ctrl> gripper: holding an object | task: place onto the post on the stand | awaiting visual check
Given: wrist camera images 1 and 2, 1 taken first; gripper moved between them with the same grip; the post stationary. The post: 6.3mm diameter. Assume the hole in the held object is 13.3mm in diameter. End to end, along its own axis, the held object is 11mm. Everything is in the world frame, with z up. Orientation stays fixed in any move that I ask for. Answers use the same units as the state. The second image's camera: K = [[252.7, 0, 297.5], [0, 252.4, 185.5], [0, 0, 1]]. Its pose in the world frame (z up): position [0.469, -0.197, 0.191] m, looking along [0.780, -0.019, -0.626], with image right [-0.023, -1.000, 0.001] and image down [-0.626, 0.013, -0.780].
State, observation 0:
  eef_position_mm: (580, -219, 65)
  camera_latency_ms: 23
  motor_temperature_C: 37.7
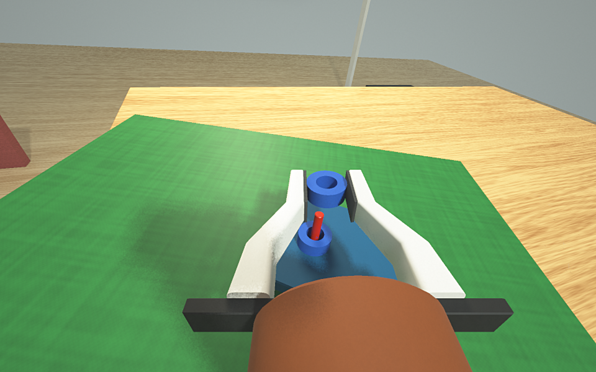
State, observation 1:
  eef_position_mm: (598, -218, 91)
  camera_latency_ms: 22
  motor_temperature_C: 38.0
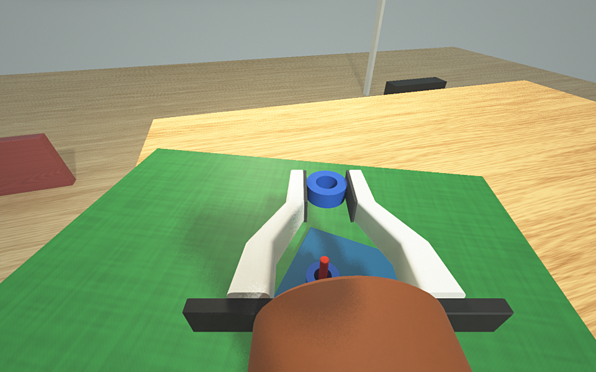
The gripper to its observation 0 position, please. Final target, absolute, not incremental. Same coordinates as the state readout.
(580, -219, 65)
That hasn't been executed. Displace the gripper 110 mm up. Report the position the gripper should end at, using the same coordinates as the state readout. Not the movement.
(598, -218, 201)
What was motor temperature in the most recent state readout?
38.0 C
